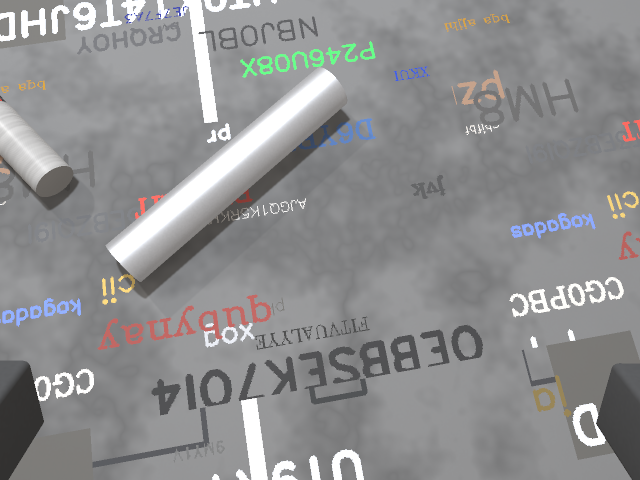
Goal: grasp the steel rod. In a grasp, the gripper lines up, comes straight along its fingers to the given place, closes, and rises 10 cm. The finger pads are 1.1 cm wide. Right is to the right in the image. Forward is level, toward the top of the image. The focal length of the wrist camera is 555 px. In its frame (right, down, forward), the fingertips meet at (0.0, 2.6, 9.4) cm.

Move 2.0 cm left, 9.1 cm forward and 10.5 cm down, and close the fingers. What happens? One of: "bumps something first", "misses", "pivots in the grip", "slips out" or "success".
slips out
